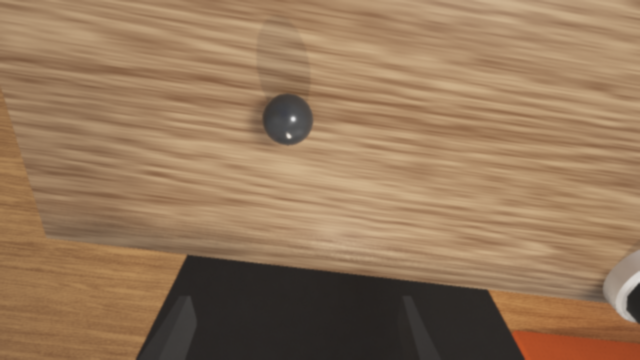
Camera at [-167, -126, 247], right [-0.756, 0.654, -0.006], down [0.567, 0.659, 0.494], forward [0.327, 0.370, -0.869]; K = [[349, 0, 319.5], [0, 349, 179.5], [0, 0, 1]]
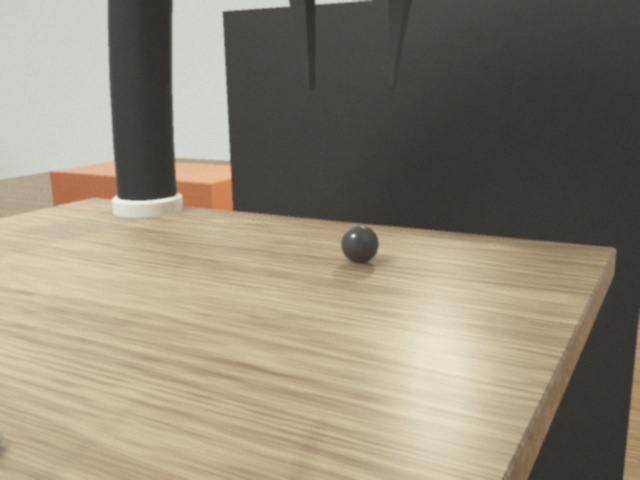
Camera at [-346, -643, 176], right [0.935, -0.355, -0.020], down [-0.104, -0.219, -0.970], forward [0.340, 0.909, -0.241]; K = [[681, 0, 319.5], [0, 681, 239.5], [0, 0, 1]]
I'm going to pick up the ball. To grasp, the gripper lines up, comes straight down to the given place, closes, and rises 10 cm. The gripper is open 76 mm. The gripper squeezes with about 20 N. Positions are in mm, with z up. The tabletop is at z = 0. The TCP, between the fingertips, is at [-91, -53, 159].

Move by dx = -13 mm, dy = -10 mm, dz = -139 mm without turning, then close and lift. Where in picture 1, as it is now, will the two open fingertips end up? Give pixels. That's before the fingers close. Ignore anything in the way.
[257, 129] and [367, 128]

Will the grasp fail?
No
